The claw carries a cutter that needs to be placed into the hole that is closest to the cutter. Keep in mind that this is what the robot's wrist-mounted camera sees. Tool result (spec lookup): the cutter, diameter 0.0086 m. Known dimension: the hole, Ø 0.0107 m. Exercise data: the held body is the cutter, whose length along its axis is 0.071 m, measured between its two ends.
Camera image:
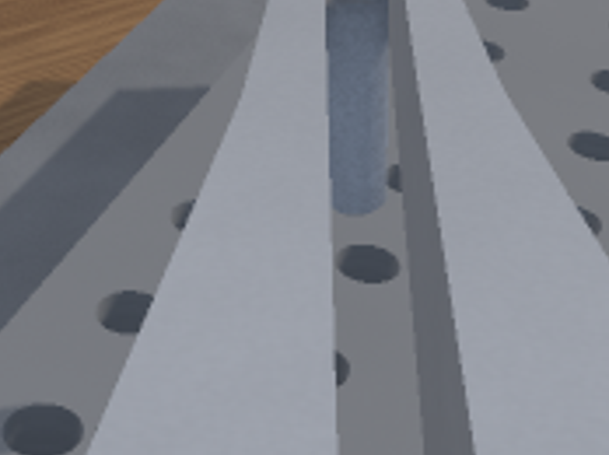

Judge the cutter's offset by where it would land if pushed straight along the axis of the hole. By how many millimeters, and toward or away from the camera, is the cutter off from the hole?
1.4 mm toward the camera.
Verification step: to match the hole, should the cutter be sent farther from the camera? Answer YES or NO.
YES
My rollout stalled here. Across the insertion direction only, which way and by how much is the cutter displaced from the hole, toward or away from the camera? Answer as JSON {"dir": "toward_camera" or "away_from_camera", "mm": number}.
{"dir": "toward_camera", "mm": 1.4}
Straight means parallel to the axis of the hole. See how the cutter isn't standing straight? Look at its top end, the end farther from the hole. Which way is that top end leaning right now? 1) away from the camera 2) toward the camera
2
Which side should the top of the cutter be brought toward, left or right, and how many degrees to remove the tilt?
Right, 6.6°
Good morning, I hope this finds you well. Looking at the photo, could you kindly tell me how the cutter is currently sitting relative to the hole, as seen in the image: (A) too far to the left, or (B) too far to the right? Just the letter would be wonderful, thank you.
B
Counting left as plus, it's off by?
-2.7 mm
